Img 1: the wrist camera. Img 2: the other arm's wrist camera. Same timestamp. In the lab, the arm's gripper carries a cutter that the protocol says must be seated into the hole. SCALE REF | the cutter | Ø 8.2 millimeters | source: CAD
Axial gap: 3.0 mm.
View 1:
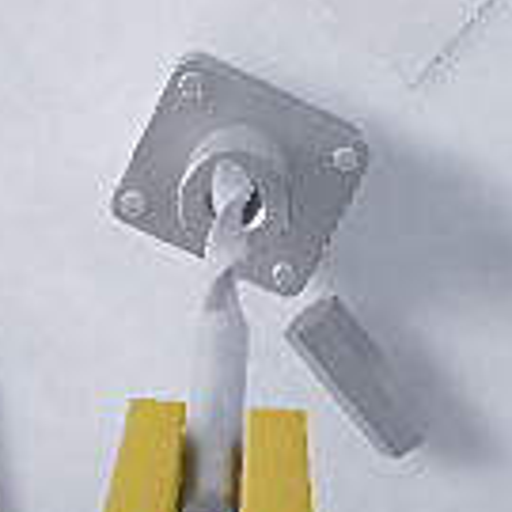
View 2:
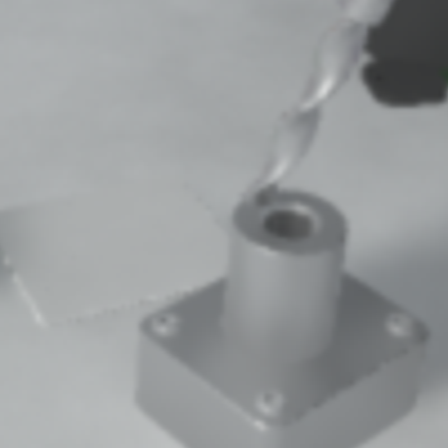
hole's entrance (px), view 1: (235, 204)
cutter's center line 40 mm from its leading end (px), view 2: (341, 43)
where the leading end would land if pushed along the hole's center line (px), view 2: (255, 211)
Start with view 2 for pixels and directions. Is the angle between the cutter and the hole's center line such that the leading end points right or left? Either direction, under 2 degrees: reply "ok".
left
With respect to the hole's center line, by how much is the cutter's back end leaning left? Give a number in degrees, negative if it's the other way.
-18
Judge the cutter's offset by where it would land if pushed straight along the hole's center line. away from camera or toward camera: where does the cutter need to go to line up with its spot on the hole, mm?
toward camera, 1.9 mm
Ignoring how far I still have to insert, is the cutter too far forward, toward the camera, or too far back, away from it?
It's too far back.
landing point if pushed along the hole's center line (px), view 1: (235, 169)
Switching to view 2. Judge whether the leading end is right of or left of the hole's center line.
left
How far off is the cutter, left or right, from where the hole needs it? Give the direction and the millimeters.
6.9 mm left
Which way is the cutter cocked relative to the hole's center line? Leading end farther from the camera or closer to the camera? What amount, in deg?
farther, 6 degrees
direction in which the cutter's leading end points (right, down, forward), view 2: [-0.35, 0.72, 0.60]
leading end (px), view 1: (234, 172)
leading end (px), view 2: (256, 198)
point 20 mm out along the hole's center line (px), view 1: (232, 231)
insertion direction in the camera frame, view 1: [0.07, -0.13, 0.99]
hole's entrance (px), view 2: (290, 220)
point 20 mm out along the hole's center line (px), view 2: (300, 133)
